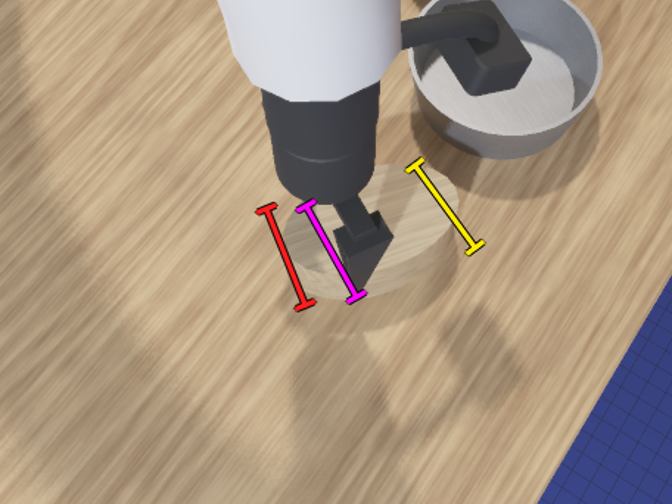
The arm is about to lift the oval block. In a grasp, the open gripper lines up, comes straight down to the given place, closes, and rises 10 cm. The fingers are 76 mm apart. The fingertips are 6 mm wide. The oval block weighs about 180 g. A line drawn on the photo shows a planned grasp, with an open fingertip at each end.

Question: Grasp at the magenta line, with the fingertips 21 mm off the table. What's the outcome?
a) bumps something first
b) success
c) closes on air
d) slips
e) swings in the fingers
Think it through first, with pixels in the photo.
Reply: Open fingertips: (306, 206) and (356, 297)
Way in: clear.
The fingers overlap it by 20 mm from their tips.
Width at the pads: 67 mm
Once gripped, the pads press on it about 15° from head-on.
Weight: about 180 g
Center of mass: (371, 231), 31 mm horizontally from the middle of where it's gripped
The pads can hold that.
Answer: b
